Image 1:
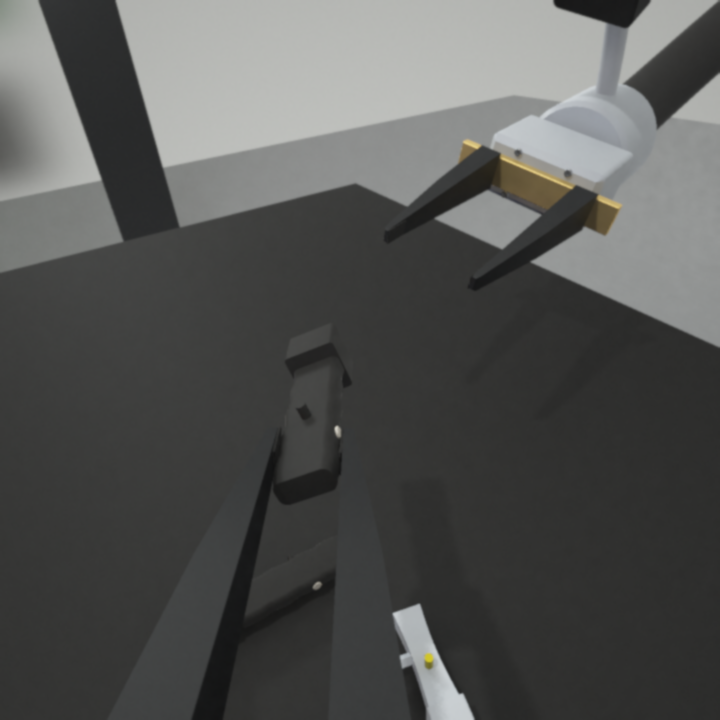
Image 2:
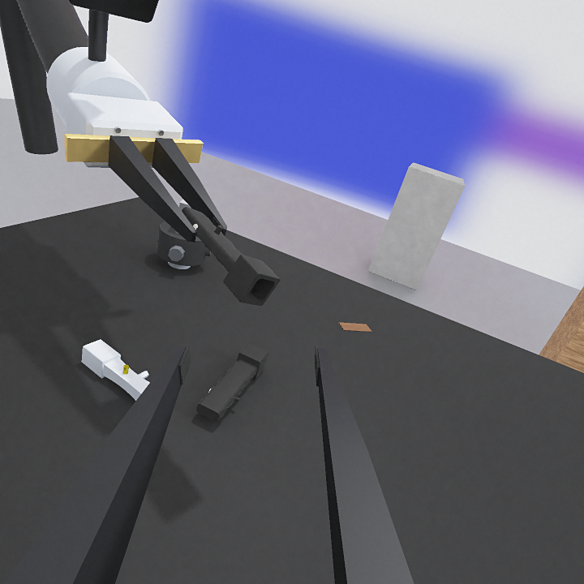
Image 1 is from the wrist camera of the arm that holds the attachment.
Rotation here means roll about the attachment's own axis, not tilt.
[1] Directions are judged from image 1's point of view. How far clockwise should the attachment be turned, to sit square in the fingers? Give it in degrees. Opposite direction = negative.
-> 24
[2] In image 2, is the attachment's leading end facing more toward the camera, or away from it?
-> Toward
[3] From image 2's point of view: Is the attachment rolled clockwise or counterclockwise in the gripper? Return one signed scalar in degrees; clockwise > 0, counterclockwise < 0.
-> 24
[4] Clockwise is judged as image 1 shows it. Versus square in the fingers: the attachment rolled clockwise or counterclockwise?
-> Counterclockwise
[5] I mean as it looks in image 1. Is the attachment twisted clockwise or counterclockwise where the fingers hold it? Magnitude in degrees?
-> 24° counterclockwise
